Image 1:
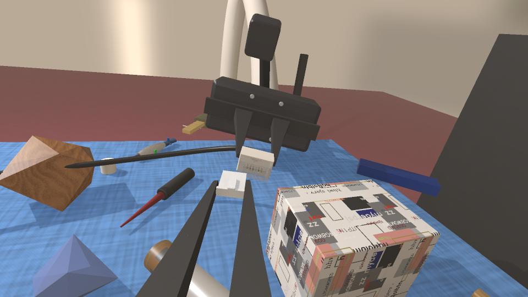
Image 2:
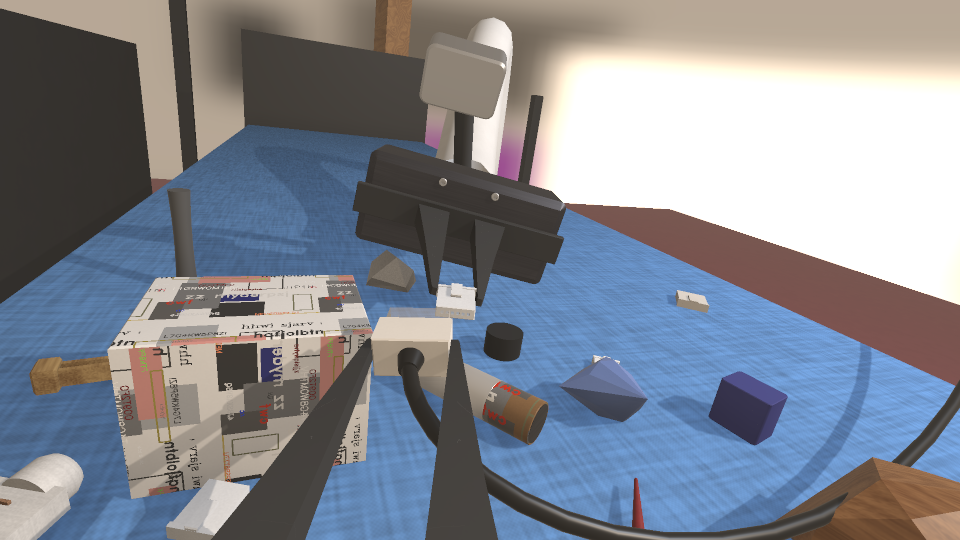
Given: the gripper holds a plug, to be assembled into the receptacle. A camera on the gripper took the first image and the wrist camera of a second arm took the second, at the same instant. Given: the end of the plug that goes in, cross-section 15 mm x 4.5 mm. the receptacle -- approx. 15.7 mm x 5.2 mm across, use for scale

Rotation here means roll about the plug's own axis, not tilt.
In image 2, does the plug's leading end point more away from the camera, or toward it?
toward
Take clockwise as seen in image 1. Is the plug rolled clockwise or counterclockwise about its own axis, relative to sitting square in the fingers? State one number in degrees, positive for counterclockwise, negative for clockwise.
-9
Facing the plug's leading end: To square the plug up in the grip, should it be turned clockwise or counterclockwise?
clockwise
